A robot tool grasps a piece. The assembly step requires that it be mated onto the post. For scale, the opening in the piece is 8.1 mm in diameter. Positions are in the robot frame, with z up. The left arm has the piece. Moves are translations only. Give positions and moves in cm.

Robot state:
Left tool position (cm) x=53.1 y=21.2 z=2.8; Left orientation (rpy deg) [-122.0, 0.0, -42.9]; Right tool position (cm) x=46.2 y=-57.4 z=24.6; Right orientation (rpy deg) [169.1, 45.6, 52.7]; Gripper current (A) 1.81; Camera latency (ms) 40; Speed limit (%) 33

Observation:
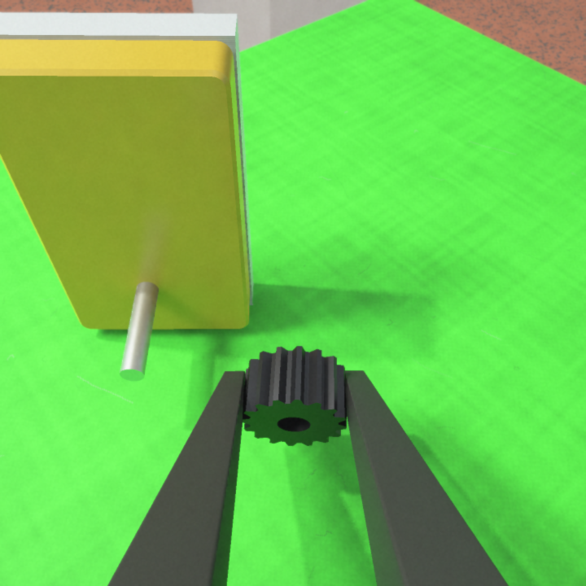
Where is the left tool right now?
x=53.1 y=21.2 z=2.8
